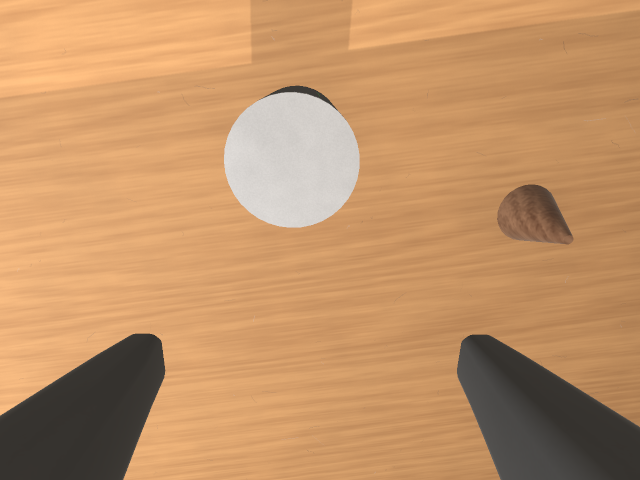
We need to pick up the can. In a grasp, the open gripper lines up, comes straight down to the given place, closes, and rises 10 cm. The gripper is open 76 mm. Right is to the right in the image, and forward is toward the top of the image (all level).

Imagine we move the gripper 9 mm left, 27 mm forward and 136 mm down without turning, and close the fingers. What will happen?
It's held firmly, and lifts cleanly.

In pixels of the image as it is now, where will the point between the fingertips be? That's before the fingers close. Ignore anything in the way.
[292, 157]
